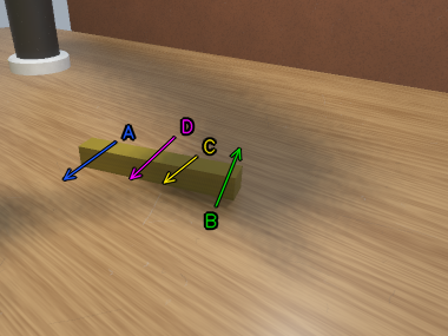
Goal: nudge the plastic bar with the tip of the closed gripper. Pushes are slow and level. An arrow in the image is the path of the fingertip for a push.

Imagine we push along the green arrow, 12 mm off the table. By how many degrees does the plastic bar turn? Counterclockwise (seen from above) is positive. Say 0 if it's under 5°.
41
